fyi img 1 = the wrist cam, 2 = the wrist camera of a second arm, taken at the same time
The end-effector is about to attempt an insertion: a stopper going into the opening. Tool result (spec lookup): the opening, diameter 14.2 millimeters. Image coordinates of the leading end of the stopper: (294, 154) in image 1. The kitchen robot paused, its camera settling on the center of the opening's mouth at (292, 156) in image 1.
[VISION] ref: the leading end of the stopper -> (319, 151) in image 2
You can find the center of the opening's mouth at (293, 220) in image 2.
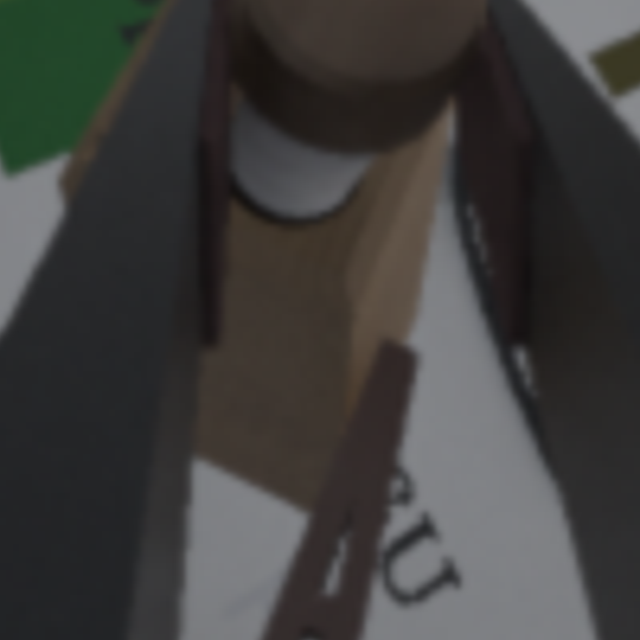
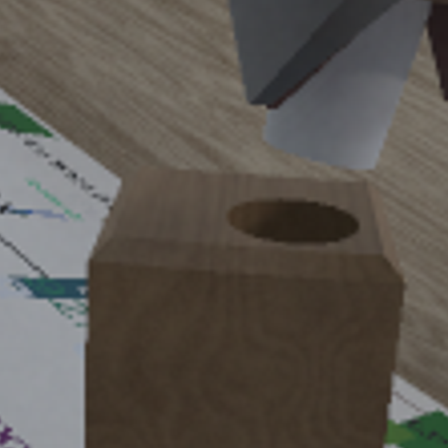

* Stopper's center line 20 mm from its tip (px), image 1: (345, 35)
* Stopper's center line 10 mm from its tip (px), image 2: (344, 55)
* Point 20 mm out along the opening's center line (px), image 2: (308, 34)
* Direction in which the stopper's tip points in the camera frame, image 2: [-0.25, 0.97, 0.06]
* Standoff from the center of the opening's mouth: 9 mm
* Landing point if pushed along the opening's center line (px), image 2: (311, 234)
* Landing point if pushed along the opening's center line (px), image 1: (293, 199)
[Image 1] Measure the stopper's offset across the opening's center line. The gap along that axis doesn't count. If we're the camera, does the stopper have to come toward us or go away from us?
away from us
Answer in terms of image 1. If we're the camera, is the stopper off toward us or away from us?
toward us
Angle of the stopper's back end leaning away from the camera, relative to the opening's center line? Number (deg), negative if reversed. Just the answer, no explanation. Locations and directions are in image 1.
+0.7
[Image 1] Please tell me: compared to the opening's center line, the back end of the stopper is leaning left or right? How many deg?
Right, 11.3°
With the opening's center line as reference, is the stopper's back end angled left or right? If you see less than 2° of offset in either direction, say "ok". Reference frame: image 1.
Right
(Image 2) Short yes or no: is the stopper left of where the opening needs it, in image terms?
No
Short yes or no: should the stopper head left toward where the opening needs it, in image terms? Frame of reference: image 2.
Yes
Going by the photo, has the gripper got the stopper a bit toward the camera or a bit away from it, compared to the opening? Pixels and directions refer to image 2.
A bit toward the camera, 4 mm.
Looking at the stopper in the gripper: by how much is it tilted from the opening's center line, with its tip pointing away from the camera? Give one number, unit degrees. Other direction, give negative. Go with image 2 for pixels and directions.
-5.7
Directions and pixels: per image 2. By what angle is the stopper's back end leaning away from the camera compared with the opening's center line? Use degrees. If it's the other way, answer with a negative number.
+5.7
